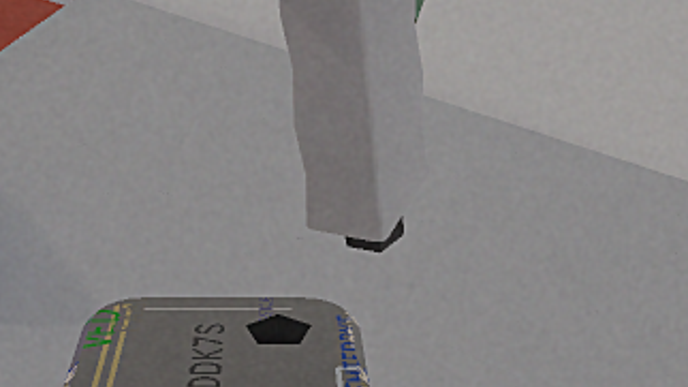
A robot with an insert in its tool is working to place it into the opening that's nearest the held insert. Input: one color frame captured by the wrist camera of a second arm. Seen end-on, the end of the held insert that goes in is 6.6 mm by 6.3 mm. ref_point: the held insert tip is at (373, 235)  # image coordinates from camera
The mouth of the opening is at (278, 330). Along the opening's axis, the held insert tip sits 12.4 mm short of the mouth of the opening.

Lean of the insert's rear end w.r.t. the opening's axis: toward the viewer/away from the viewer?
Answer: Toward
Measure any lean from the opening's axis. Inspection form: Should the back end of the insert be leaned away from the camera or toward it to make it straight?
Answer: The back end should be leaned 13° away from the camera.
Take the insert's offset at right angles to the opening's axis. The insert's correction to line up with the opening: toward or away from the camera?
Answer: Away
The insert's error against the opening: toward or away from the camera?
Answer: Toward
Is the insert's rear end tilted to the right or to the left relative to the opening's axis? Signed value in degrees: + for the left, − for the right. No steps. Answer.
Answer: 6
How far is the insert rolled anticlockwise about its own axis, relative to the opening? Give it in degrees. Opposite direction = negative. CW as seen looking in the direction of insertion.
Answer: -27
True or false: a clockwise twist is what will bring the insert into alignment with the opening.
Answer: False
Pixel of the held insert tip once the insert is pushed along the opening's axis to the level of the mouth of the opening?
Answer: (370, 335)
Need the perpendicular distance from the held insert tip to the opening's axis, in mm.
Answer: 10.7
